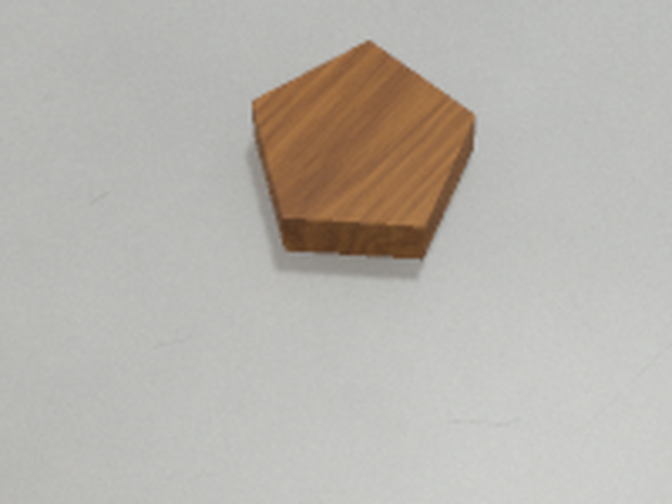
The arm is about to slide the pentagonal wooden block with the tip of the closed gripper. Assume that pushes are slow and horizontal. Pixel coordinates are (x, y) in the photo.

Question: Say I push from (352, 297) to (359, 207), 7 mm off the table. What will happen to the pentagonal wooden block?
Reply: It slides along with almost no turn.
